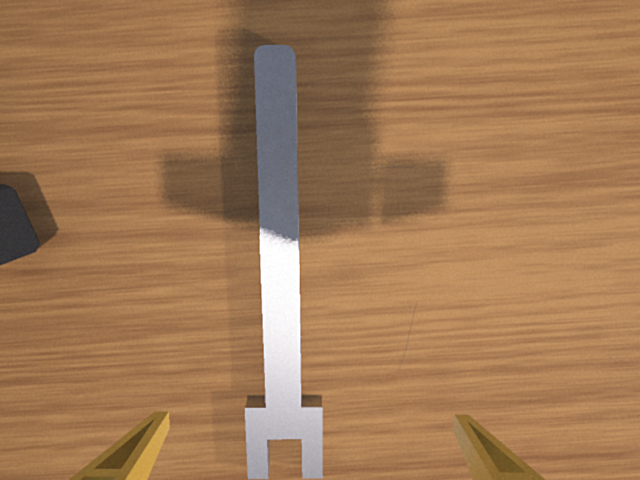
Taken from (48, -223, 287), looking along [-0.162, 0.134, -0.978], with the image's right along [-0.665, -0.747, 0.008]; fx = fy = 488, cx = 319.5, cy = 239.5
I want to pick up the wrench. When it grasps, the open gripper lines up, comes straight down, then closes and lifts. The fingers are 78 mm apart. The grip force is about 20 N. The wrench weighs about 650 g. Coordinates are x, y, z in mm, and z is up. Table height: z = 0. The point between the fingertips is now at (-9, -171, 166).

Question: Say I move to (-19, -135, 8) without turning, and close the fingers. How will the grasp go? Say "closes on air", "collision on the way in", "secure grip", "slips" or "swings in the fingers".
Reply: secure grip

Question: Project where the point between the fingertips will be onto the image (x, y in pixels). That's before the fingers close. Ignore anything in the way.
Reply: (280, 318)

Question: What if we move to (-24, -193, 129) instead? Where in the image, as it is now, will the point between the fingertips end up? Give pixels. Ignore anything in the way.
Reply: (389, 352)

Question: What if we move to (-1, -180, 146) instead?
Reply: (318, 350)
